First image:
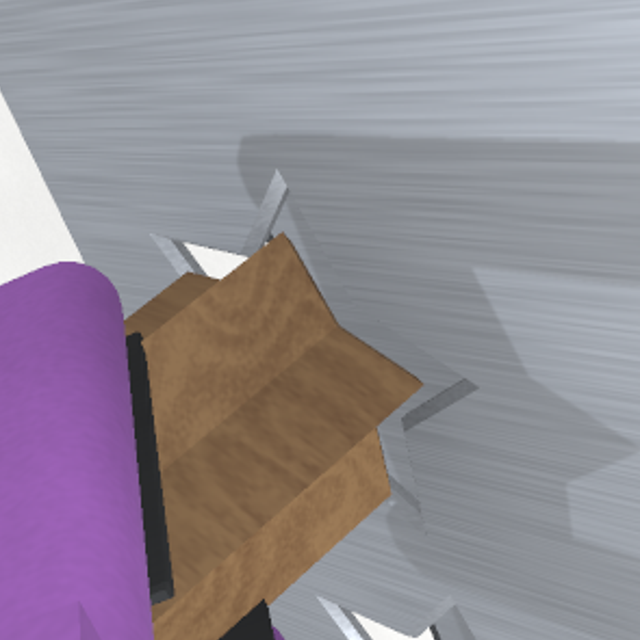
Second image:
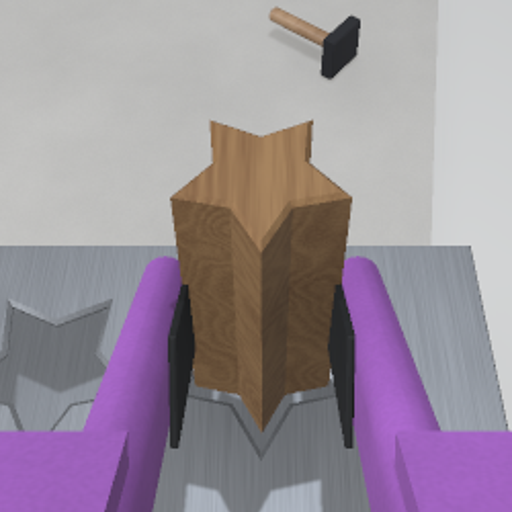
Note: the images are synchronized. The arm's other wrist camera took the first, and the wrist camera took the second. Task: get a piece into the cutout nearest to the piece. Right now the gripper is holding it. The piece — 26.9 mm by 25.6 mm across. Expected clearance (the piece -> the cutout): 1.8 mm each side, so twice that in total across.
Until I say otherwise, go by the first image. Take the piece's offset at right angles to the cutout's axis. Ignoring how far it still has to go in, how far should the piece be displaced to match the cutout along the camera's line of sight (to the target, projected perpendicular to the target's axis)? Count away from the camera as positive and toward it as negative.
+1 mm
